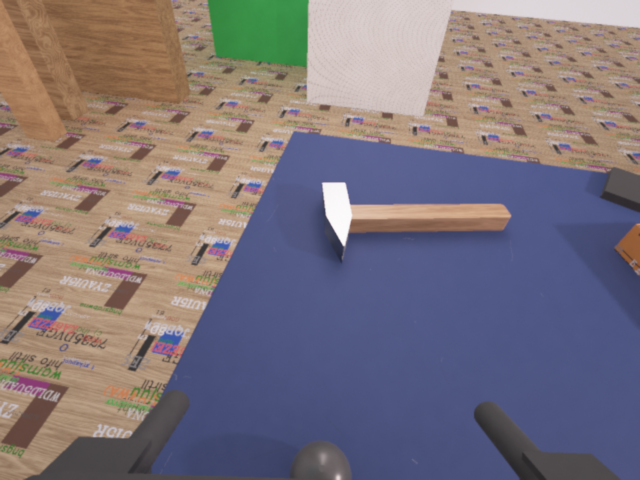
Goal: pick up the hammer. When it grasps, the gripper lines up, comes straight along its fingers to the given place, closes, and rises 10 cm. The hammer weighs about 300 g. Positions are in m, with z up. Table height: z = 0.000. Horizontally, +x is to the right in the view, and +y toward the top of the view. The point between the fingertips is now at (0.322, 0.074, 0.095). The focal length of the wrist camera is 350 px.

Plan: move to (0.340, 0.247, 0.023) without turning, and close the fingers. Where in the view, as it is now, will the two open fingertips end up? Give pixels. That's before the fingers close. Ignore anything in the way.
(282, 226) and (402, 231)

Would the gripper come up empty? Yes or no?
Yes
